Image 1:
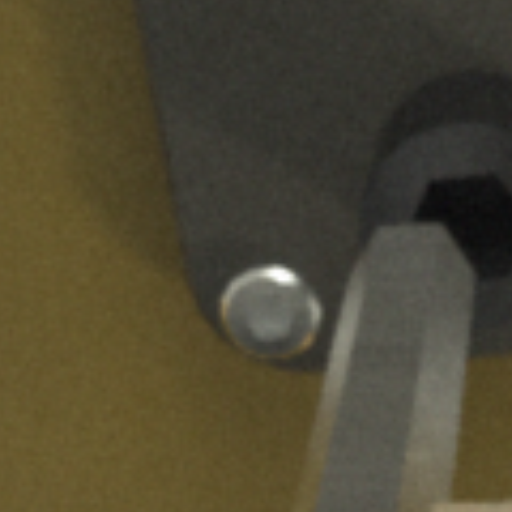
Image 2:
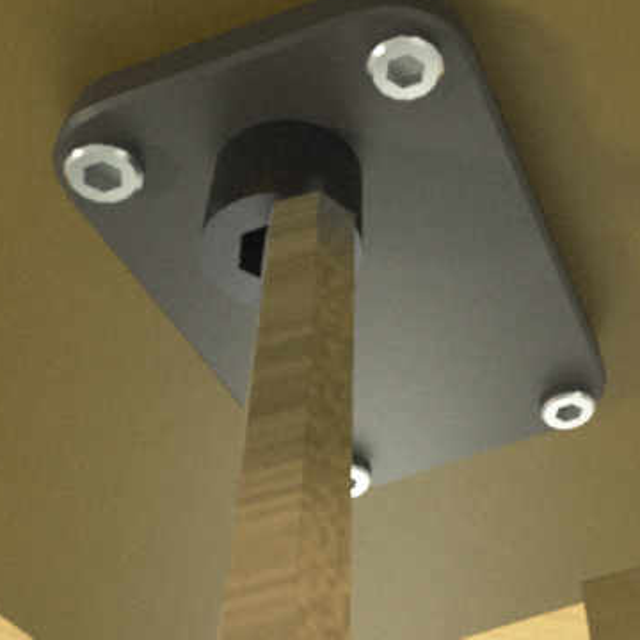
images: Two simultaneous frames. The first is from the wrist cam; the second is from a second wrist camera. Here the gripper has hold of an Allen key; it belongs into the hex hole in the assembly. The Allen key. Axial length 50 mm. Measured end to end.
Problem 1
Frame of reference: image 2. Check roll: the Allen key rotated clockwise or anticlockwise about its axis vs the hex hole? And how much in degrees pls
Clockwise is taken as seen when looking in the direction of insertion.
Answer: clockwise, 5 degrees
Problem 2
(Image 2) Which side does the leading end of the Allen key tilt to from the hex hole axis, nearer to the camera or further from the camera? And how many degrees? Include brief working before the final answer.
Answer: If it were straight, the Allen key would be seen about 42° from end-on
It's seen about 42° from end-on
Its rear end leans 42 - 42 = 0°
Answer: 0 degrees
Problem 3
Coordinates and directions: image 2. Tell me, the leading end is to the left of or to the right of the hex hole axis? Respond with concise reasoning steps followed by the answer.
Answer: Leading end at x=310, y=222, hex hole at x=281, y=254
Gap along the axis ≈ 0.2 mm
Pushed straight in, it lands at x=310, y=220
Its miss has a component of 26.3 px to the right
Scale that way ≈ 12.67 px/mm
Offset = 26.3 / 12.67 = 2.1 mm
Answer: right
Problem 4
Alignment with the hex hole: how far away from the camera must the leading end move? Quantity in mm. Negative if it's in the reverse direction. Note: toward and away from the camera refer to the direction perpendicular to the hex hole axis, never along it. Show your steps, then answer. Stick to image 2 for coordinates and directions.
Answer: Image 2: leading end at x=310, y=222, hex hole at x=281, y=254
Image 1: leading end at x=413, y=272, hex hole at x=469, y=229
Let g be the gap along the axis, d the offset away from image 2's camera, and s the offset to the right in image 2
s ≈ 2.1 mm
In image 2 it looks -2.6 mm out along the axis: 0.69 g + 0.72 d - 0.01 s = -2.6
In image 1 it looks 2.9 mm out along the axis: 0.38 g - 0.9 d - 0.24 s = 2.9
Solving: g = 0.1 mm, d = -3.7 mm
Answer: 3.7
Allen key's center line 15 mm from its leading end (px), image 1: x=393, y=383
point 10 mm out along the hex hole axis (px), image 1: x=460, y=298
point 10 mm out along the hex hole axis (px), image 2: x=271, y=349
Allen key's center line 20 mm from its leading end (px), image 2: x=295, y=436
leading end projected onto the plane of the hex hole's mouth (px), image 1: x=413, y=271
